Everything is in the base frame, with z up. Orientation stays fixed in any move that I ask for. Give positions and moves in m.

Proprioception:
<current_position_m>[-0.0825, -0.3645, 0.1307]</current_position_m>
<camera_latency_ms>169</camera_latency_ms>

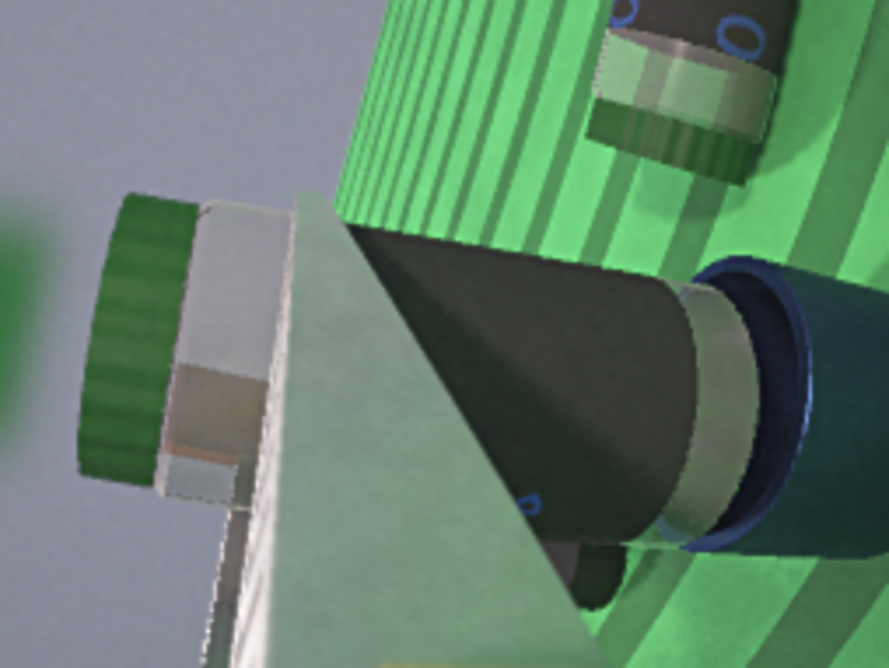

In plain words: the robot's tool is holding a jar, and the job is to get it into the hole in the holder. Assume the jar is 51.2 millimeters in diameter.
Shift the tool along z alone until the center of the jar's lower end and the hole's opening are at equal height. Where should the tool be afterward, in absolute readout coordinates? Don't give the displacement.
[-0.0825, -0.3645, 0.1259]

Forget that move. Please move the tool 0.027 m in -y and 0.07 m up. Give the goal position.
[-0.0825, -0.3915, 0.2007]

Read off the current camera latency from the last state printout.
169 ms
